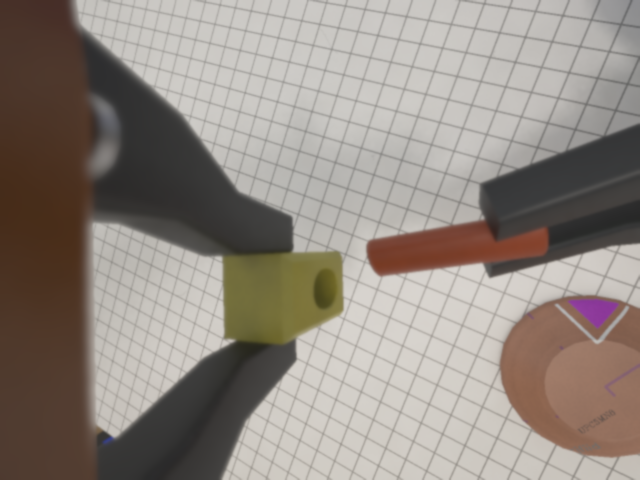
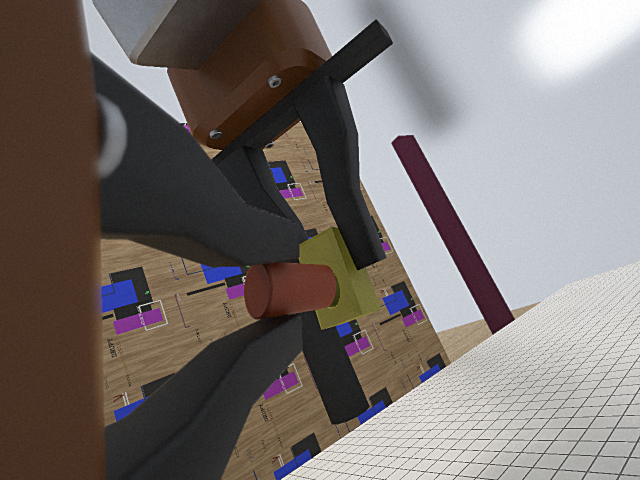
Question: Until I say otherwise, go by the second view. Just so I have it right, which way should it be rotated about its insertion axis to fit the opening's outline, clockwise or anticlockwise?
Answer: Anticlockwise
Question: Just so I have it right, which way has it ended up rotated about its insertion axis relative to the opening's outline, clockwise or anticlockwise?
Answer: Clockwise
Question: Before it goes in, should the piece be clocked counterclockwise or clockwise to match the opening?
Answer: counterclockwise
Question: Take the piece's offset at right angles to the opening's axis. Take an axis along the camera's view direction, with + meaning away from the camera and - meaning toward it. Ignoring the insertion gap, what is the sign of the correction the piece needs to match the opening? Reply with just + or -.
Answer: +
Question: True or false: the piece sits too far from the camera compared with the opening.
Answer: False
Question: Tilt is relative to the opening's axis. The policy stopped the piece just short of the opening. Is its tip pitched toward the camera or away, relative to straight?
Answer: Its tip is pitched away from the camera.
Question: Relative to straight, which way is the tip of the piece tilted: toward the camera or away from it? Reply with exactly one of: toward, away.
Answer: away
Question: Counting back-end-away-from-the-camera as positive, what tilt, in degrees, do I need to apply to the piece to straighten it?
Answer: 8 degrees
